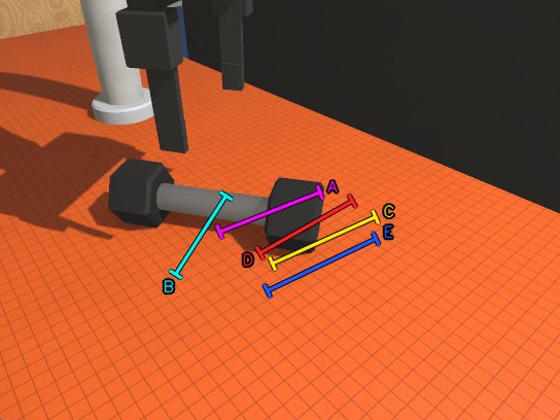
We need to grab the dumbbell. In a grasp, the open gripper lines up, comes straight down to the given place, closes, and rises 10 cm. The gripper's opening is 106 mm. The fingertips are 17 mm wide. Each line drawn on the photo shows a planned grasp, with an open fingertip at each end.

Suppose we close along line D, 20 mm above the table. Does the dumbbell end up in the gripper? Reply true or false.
false
